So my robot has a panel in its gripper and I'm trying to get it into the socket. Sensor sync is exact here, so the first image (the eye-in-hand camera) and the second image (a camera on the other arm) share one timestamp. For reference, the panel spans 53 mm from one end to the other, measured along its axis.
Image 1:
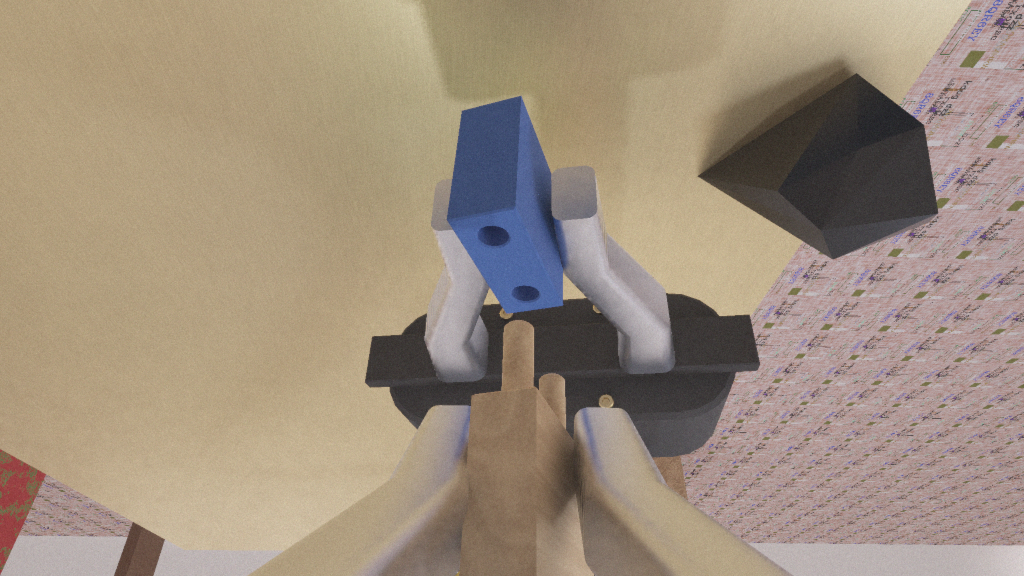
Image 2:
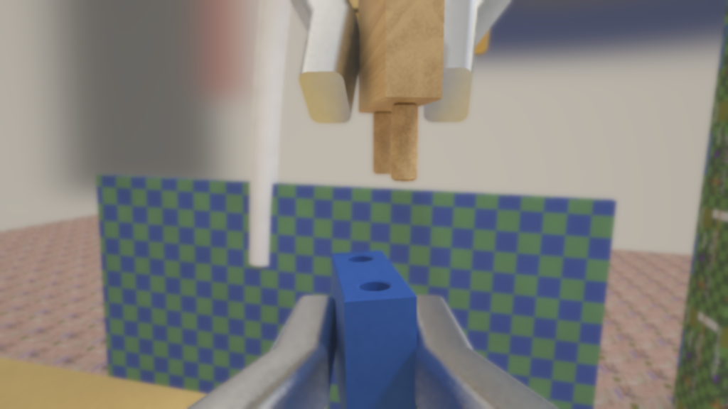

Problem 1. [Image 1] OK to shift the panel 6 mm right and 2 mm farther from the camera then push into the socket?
No. That move goes the wrong way. Shift the panel 6 mm left and 2 mm farther from the camera. Then guide it straight in.
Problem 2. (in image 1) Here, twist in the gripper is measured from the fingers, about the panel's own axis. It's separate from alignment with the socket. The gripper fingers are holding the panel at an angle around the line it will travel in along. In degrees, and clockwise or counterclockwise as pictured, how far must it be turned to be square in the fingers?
18 degrees, clockwise
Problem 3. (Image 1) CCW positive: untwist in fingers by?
-18°
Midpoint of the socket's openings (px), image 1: (510, 267)
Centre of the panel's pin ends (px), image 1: (536, 353)
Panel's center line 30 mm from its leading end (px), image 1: (536, 513)
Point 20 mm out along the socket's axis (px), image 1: (505, 348)
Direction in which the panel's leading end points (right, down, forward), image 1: [0.02, -0.82, 0.57]
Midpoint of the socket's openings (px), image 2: (366, 270)
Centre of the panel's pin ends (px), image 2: (392, 176)
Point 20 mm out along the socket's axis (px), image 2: (365, 186)
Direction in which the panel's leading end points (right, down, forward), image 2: [0.00, 0.99, 0.14]
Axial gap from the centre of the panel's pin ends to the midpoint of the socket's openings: 22 mm
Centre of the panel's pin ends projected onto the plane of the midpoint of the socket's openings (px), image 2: (393, 269)
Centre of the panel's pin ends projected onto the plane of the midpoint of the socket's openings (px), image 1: (538, 263)
